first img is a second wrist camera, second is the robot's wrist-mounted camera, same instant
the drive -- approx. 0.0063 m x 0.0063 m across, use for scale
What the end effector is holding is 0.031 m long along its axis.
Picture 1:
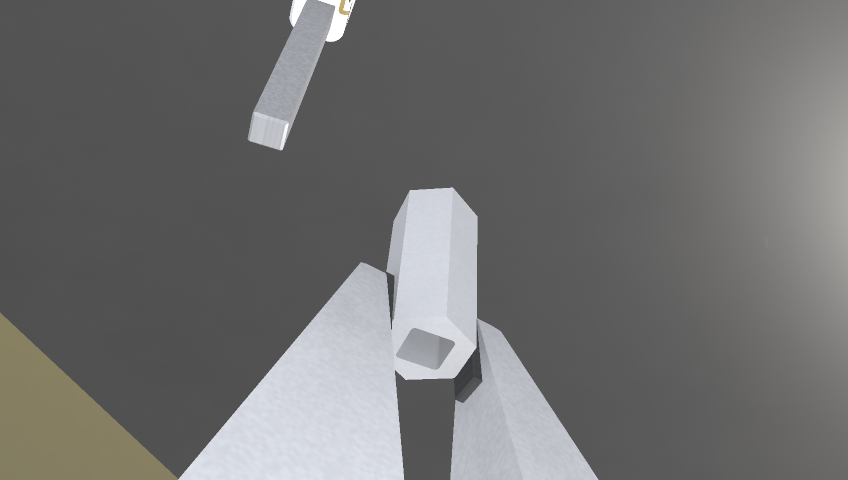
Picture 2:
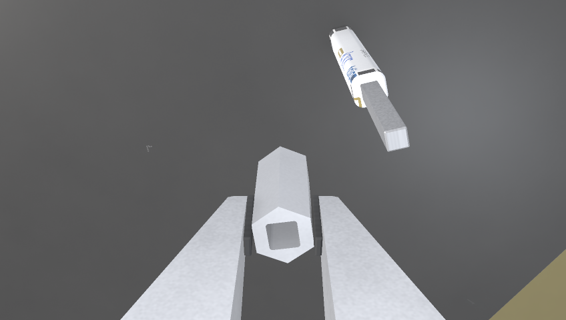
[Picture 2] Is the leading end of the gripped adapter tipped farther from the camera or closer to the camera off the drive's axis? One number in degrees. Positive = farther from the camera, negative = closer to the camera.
-1.7
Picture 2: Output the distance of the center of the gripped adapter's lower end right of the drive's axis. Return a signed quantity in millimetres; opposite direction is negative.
-32
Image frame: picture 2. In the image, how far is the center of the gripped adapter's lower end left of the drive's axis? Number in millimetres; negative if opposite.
32
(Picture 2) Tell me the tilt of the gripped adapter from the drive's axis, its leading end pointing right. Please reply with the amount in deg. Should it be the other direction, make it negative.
0.9
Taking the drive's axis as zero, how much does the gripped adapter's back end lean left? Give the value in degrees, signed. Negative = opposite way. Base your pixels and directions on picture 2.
0.9
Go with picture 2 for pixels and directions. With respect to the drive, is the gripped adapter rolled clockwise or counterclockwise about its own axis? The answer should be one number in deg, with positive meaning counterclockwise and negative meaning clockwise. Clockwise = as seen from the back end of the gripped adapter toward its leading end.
-5.8
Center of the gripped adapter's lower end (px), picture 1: x=435, y=217
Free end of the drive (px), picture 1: x=267, y=132
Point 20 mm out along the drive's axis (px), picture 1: x=236, y=202
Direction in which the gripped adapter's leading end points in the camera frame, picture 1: [0.06, -0.63, 0.78]
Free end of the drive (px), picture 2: x=397, y=139
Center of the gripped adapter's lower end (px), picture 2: x=283, y=170
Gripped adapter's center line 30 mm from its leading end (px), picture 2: x=283, y=233
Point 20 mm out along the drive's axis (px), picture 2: x=414, y=170
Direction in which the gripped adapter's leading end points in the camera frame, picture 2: [0.01, -0.43, 0.90]
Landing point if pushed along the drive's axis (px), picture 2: x=283, y=159
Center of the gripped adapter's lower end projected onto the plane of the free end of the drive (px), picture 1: x=438, y=192
